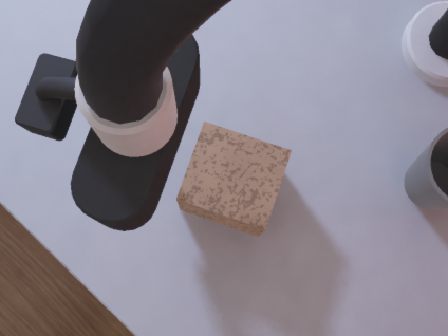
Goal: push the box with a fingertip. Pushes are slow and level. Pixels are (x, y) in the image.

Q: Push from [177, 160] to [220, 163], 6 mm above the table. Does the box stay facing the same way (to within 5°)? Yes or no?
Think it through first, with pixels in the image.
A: In the image, it goes mostly right.
The center of mass is at [232, 182]. Projected to the push's height, it's at [231, 187].
The push's line passes above the center of mass.
Pushing right, above the center of mass, turns it clockwise.
Answer: No
